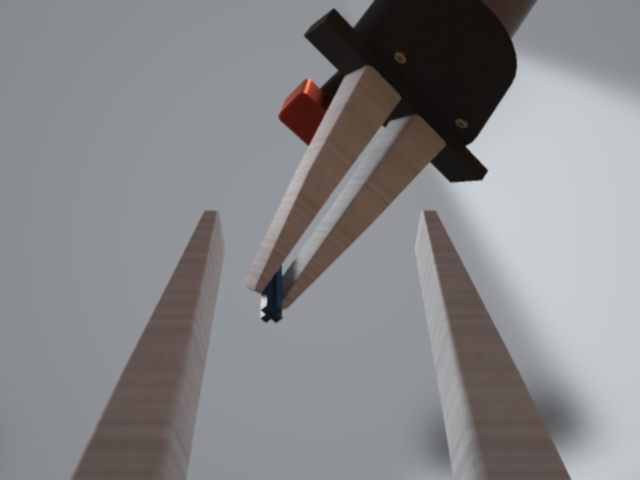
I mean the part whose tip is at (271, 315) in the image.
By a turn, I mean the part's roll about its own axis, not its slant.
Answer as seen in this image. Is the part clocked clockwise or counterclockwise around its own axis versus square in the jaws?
clockwise

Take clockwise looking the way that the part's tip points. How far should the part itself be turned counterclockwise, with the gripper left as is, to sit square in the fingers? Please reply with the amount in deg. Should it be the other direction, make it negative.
-6
